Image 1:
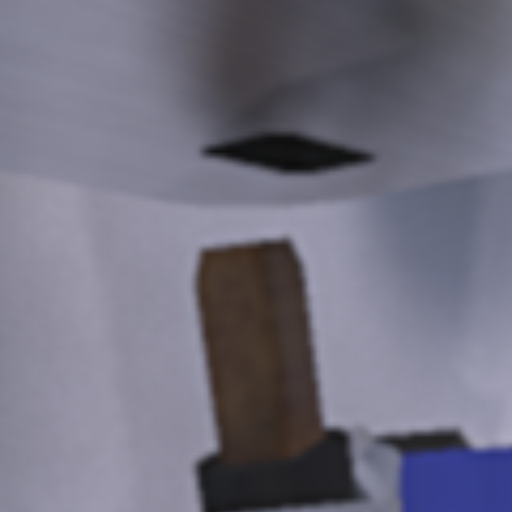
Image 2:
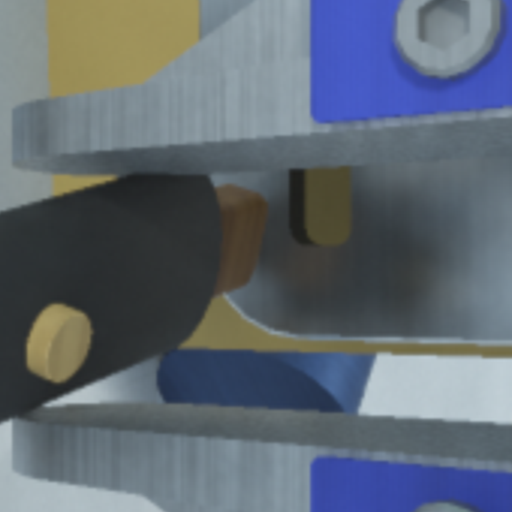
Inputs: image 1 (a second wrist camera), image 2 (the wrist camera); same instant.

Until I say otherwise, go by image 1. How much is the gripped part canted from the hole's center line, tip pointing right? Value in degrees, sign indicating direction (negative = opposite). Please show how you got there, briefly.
Tip at x=246, y=242
10 mm back along its center line: x=269, y=411
If it were straight, that would be at x=259, y=413
The difference has a component of 10.1 px right
At about 16.49 px/mm, that's 10.1 / 16.49 = 0.6 mm
Its rear end leans asin(0.6 / 10) = 3° that way, so its tip points left
Final answer: -3

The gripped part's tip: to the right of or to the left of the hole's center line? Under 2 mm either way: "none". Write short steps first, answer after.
Tip at x=246, y=242, hole at x=290, y=155
Gap along the axis ≈ 3.4 mm
Pushed straight in, it lands at x=242, y=184
Its miss has a component of 50.5 px left
Scale that way ≈ 17.65 px/mm
Offset = 50.5 / 17.65 = 2.9 mm
Final answer: Left

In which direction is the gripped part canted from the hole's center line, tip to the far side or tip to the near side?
Near side

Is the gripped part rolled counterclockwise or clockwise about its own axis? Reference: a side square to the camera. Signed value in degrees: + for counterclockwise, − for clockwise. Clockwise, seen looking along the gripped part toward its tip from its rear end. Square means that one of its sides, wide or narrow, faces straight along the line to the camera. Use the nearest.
16

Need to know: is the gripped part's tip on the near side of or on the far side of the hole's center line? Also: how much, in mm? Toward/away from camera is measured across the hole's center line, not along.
6.5 mm to the far side

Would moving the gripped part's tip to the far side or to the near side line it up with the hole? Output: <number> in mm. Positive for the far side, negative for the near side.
-6.5

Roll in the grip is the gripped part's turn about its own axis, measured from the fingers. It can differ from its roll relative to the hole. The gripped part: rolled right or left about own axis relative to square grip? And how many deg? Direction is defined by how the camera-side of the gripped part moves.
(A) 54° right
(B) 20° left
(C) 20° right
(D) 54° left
C

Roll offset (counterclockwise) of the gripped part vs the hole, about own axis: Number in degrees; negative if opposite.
-19

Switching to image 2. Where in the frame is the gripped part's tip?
x=244, y=231

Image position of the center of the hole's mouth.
x=319, y=189

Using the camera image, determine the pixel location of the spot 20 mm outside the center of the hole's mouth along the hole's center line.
x=214, y=185

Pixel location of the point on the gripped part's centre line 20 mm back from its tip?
x=122, y=276

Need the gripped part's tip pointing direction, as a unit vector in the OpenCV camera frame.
[0.60, -0.22, 0.77]

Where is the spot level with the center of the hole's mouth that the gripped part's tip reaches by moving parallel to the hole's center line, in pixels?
x=260, y=231
